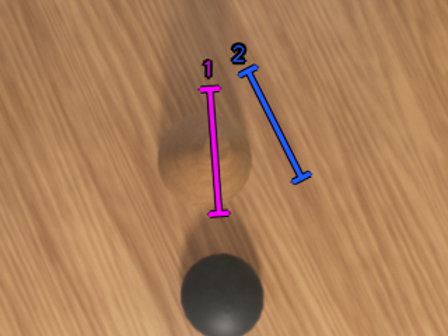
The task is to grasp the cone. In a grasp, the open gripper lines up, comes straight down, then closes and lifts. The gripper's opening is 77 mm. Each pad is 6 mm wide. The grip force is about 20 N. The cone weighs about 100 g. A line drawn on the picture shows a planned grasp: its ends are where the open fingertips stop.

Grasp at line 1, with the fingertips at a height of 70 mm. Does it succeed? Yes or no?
Yes
